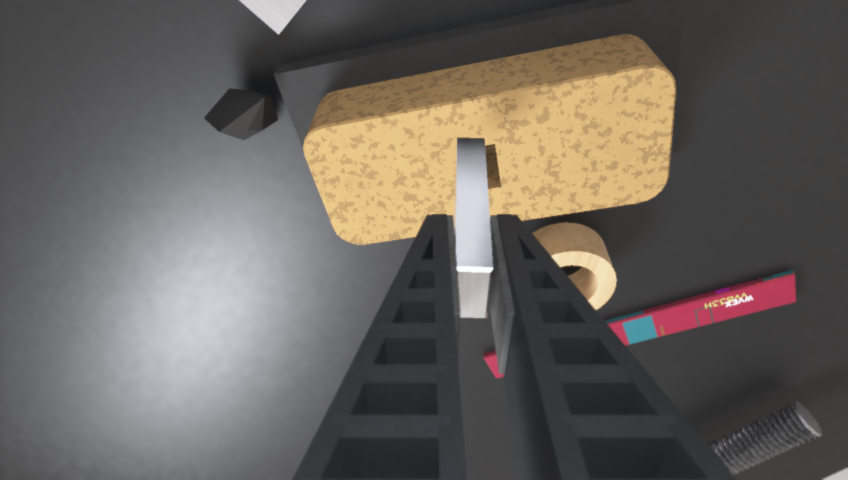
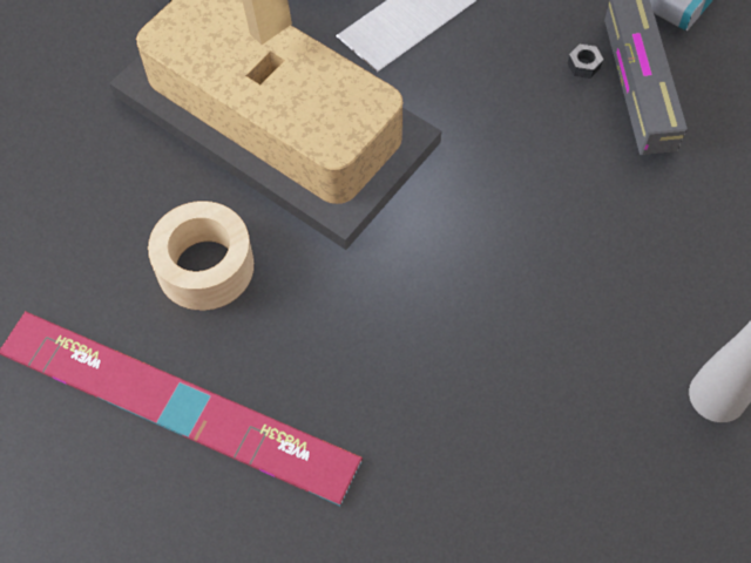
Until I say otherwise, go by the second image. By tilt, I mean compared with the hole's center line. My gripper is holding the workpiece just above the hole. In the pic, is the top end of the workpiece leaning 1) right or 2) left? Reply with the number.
2
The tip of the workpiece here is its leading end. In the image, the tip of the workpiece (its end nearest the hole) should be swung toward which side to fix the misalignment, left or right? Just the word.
left
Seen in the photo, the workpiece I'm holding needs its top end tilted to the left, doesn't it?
No
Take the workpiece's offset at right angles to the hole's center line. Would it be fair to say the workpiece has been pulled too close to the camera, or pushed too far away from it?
pushed
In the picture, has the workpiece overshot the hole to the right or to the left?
It has overshot to the right.
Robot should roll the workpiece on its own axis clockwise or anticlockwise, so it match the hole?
anticlockwise
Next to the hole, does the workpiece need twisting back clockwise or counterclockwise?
counterclockwise
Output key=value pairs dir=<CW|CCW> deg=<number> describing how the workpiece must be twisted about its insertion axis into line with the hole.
dir=CCW deg=11.9
